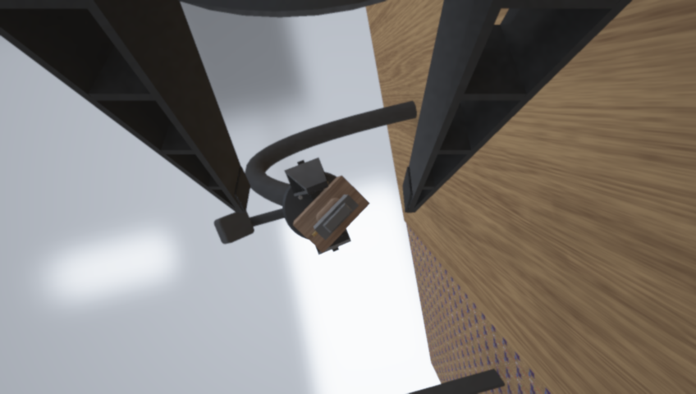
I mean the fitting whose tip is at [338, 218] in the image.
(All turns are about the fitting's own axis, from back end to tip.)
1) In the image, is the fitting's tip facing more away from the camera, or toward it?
Toward
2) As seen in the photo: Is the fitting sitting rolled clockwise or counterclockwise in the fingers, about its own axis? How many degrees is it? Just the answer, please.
Counterclockwise, 24.1 degrees
